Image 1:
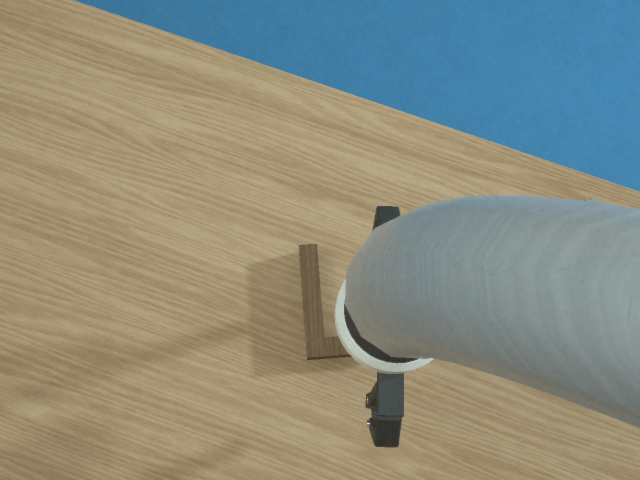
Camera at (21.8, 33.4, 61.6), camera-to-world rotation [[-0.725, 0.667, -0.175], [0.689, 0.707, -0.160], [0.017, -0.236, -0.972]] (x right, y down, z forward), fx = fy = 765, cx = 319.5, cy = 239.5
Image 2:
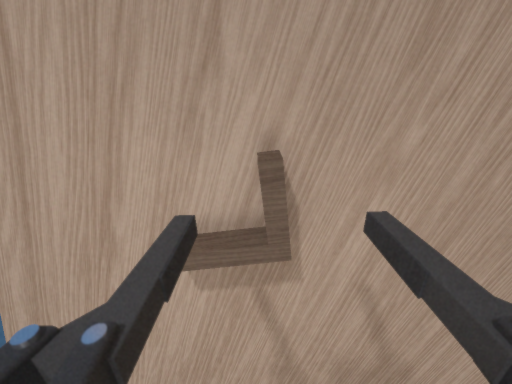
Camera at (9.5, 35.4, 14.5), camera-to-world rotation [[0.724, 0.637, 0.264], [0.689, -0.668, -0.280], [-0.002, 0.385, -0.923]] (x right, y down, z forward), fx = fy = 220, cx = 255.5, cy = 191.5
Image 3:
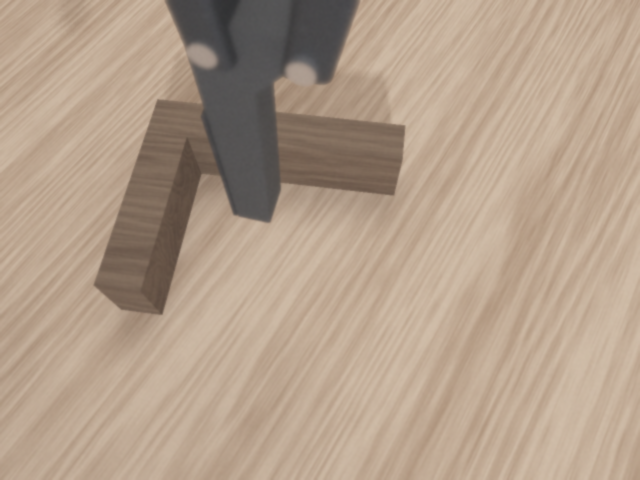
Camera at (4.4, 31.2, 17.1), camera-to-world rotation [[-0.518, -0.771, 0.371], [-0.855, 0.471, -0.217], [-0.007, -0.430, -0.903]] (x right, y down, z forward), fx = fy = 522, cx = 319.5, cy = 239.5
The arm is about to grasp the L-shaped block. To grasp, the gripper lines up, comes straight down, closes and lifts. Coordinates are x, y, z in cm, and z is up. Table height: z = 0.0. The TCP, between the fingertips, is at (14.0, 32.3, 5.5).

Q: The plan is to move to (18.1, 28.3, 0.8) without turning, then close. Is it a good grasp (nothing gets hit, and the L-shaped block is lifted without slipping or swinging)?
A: No

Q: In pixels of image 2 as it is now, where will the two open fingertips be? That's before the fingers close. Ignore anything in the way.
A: (221, 256) and (324, 255)

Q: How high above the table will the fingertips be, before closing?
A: 0.8 cm

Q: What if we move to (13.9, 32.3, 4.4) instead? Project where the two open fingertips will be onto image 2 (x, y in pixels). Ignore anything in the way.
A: (199, 211) and (352, 208)

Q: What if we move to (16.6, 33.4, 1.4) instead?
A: (252, 205) and (372, 203)

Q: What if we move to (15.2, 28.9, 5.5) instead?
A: (174, 279) and (323, 277)

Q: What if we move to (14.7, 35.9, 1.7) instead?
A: (258, 160) and (391, 157)
